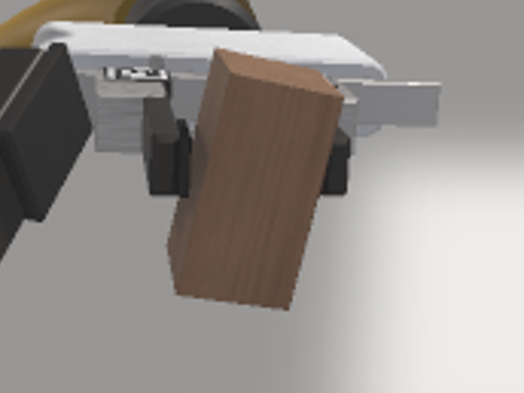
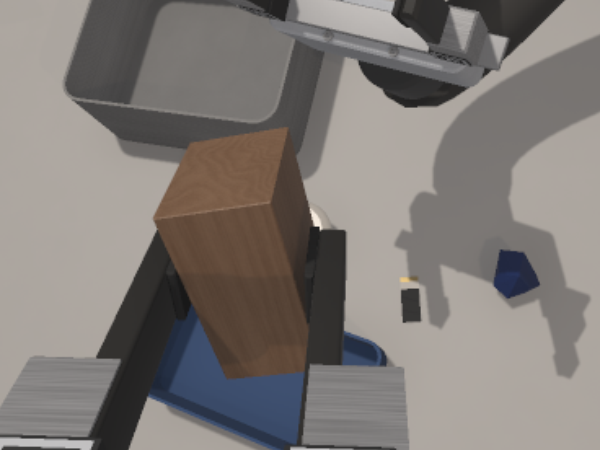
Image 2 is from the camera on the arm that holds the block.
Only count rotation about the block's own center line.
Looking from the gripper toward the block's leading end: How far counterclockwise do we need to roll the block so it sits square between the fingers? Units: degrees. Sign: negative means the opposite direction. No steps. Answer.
-11
